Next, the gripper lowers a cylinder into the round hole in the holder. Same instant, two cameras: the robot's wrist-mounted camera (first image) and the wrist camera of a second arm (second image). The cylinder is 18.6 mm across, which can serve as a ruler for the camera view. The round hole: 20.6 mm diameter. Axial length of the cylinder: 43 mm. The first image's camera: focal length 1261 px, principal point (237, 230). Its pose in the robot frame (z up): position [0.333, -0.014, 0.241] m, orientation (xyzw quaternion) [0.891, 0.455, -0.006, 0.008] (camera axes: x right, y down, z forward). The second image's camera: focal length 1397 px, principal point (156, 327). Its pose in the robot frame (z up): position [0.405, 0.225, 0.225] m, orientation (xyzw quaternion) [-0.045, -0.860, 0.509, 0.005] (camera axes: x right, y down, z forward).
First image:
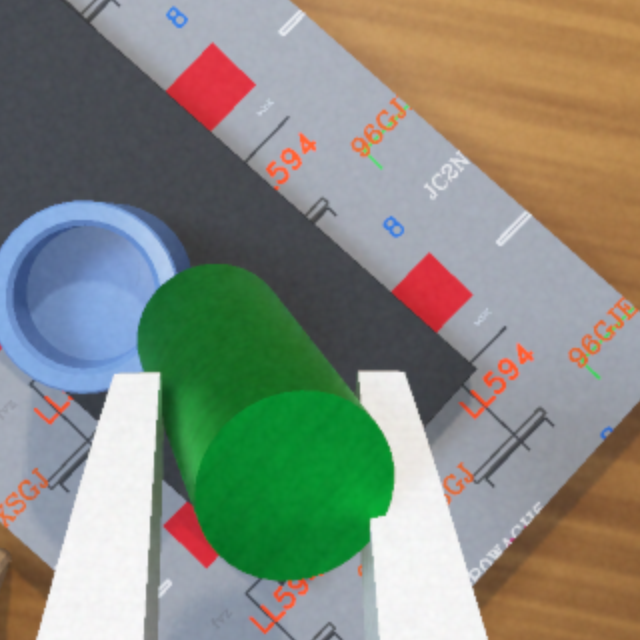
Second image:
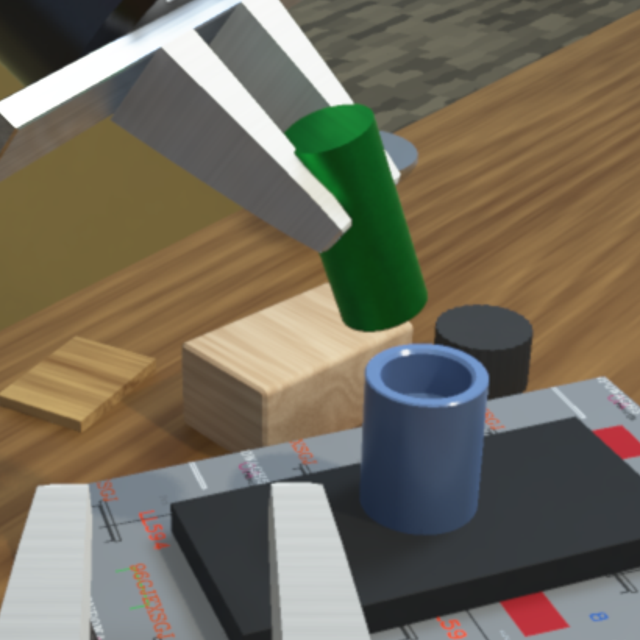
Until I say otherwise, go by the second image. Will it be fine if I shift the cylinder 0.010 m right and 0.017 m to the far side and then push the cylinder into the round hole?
No. Swing the cylinder's back end 17° right and 7° to the far side, pivoting on its tip. Then make that move, and push it straight in.
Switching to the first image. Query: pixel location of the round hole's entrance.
(83, 297)
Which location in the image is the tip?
(212, 336)
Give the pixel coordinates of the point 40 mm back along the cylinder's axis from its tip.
(289, 475)
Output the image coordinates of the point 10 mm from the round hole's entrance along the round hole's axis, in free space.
(72, 302)
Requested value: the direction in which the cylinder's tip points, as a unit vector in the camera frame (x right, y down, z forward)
[-0.20, -0.24, 0.95]
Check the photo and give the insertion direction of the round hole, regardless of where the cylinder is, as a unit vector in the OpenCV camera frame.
[0.02, -0.01, 1.00]
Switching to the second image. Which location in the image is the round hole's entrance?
(426, 373)
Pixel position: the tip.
(384, 305)
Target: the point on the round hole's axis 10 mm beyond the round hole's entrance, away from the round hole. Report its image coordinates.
(428, 334)
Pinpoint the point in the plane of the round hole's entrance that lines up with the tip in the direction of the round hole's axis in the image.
(379, 410)
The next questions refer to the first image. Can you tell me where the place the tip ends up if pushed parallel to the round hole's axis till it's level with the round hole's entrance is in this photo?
(219, 319)
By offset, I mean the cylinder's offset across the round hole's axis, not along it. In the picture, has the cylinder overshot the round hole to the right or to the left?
It has overshot to the right.
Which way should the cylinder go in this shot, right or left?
It should go left.
